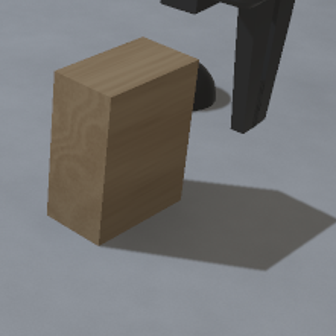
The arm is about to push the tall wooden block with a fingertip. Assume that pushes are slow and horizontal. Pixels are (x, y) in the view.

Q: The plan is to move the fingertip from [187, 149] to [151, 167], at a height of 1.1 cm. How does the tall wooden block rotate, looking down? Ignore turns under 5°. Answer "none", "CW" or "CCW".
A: none
